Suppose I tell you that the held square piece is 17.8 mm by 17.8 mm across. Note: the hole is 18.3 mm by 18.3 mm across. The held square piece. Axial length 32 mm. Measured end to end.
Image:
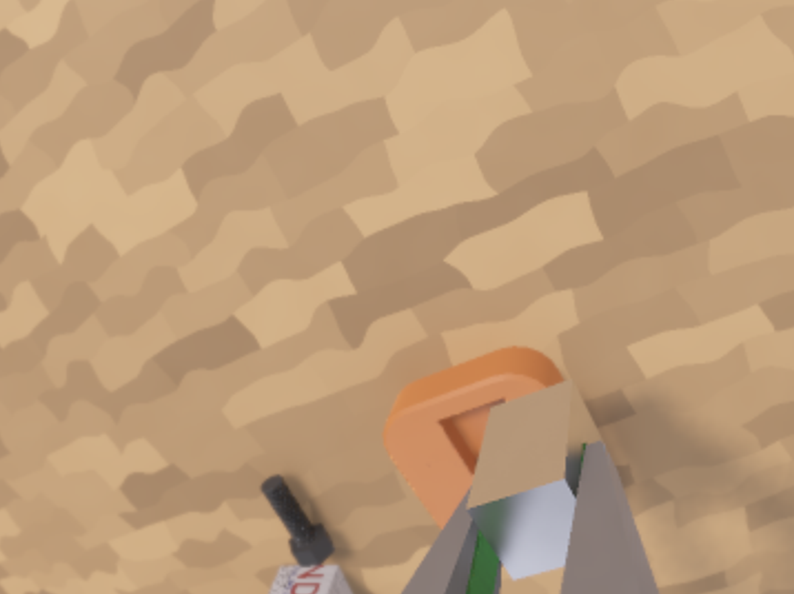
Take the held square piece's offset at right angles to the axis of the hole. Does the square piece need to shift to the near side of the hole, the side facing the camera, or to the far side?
far
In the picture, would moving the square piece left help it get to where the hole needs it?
Yes
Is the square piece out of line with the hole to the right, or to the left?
right
